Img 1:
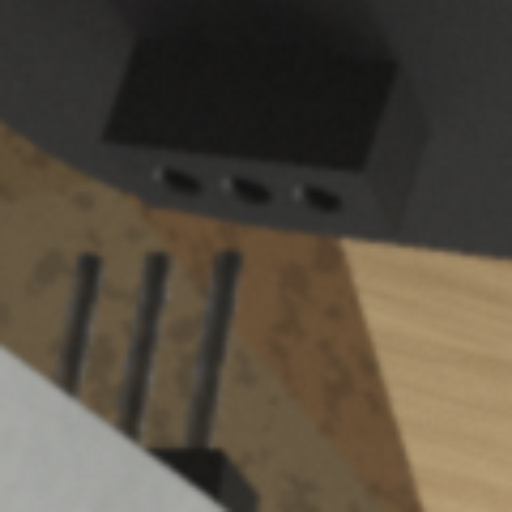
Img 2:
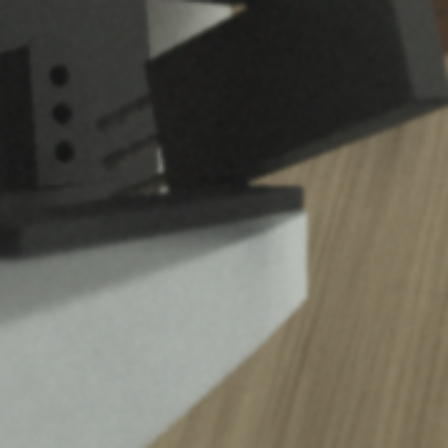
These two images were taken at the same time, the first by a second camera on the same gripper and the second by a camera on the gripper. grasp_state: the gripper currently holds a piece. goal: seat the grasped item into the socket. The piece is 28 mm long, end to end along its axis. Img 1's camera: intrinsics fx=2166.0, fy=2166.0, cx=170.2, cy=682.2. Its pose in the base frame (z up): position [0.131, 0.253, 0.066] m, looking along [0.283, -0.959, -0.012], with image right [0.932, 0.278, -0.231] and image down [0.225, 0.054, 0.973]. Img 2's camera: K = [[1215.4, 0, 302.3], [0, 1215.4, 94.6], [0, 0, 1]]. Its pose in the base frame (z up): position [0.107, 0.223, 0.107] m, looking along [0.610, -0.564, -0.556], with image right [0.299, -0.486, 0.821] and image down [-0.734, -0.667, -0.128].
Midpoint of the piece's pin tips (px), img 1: [159, 257]
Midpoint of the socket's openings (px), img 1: [247, 191]
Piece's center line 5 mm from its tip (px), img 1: [135, 392]
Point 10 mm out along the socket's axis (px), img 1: [152, 469]
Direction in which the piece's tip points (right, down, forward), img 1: [0.16, -0.95, 0.27]
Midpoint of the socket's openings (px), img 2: [61, 114]
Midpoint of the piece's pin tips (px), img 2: [107, 162]
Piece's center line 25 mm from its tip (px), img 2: [374, 39]
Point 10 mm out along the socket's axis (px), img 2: [152, 94]
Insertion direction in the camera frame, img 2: [-0.68, 0.13, 0.72]
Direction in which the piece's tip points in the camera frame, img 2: [-0.66, 0.29, 0.69]
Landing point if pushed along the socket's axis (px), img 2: [92, 165]
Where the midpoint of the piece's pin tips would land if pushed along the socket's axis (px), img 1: [175, 211]
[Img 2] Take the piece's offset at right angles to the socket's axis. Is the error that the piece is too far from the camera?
Yes
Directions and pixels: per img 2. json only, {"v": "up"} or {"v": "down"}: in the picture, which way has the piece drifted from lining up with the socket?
{"v": "down"}
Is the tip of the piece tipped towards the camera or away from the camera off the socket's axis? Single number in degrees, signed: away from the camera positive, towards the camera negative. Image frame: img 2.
-1
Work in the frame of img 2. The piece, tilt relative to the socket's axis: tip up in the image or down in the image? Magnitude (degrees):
Down, 9°
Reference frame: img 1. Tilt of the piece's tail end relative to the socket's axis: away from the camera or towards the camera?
Towards
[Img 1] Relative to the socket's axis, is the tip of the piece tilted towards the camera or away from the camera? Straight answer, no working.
Away
